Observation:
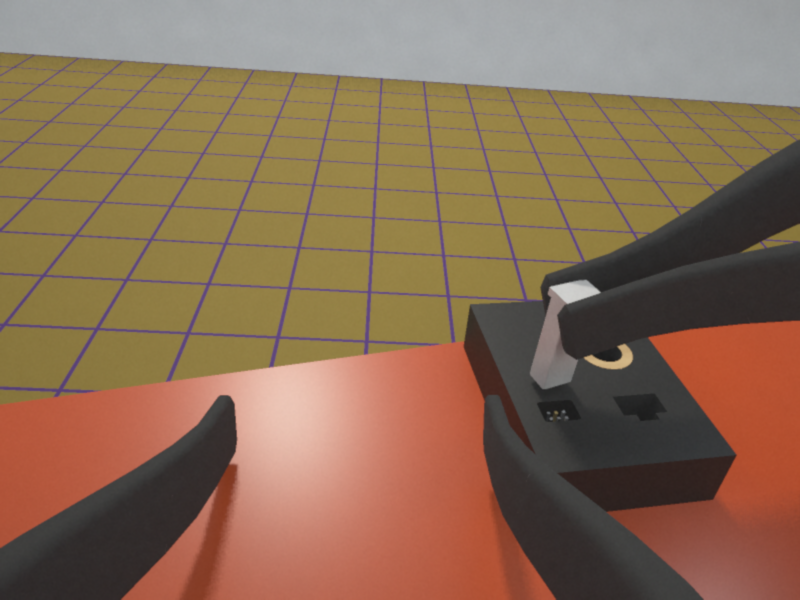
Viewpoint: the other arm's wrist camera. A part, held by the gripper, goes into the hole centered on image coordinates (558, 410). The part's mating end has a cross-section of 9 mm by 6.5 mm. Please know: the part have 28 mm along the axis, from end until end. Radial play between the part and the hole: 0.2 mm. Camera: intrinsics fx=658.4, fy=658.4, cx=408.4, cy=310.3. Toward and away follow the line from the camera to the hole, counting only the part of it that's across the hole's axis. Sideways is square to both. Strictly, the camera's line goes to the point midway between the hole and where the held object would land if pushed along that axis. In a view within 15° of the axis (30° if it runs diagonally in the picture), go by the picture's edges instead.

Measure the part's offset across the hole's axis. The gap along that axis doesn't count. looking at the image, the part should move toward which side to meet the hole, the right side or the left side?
the right side
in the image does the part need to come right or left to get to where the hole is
right
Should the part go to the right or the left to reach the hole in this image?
The right
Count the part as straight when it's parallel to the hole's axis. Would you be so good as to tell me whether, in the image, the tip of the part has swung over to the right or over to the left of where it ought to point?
It has swung 1.9° over to the left.
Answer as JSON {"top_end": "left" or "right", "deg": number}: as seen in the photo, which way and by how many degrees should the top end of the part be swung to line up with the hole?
{"top_end": "left", "deg": 1.9}
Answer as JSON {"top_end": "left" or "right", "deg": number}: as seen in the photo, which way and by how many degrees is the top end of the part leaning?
{"top_end": "right", "deg": 1.9}
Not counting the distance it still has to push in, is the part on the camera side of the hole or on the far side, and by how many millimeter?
On the far side, 9.7 mm.
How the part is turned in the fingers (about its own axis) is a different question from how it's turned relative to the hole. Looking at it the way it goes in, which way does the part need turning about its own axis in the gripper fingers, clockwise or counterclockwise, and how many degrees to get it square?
15.5° clockwise
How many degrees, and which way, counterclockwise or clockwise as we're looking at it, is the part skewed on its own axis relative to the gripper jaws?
15.5 degrees counterclockwise
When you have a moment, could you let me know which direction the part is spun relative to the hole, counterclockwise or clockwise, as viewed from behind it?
Counterclockwise
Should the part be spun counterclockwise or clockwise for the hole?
Clockwise
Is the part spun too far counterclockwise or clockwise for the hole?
Counterclockwise
